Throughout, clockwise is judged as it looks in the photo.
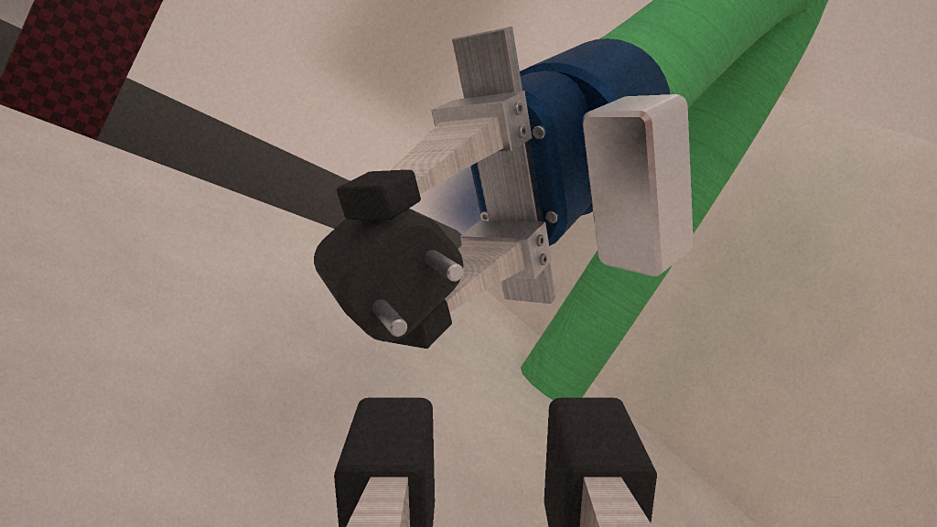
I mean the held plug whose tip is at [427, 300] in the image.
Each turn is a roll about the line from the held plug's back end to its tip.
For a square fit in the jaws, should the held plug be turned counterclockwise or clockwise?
Clockwise
